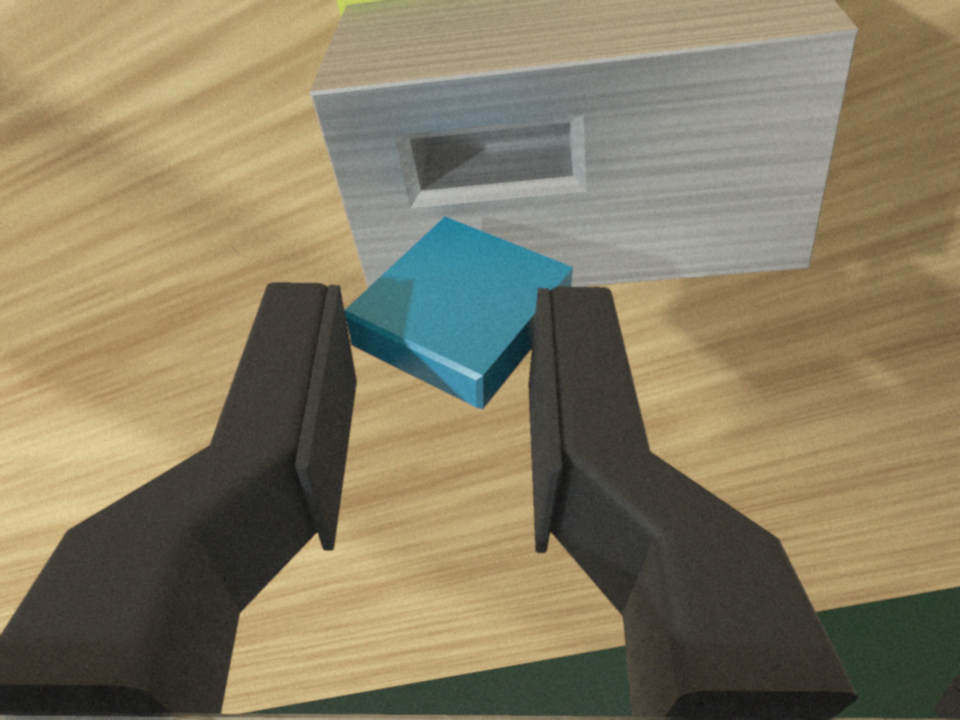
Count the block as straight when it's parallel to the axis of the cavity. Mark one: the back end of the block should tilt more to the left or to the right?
right

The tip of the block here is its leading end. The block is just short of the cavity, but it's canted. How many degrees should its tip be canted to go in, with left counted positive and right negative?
+31°

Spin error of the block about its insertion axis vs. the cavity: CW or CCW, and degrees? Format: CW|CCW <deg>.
CW 8

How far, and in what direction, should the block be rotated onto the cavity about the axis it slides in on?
8 degrees counterclockwise

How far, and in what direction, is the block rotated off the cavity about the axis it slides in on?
8 degrees clockwise

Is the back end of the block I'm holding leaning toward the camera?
No.

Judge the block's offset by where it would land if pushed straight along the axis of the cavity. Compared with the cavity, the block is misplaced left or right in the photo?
Right

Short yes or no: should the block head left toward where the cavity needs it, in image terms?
Yes

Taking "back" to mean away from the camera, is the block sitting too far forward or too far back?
too far back
